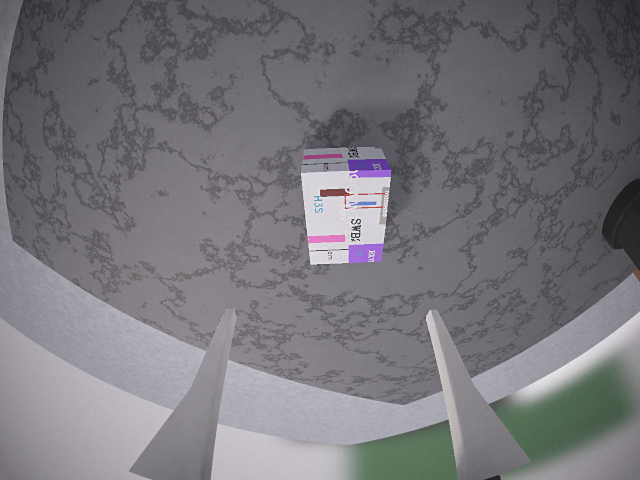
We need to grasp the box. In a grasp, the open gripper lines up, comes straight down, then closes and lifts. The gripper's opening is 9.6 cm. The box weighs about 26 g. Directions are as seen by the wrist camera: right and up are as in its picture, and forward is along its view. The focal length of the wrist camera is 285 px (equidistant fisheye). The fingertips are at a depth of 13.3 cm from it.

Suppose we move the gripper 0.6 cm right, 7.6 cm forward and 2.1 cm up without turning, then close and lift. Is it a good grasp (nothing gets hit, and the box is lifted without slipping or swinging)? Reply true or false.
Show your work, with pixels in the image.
Open fingertips: (271, 259) and (399, 261)
Their height above the table: 1.8 cm
Way in: clear.
Between the pads: nothing. They close 0.5 cm to the side of it.
Answer: false
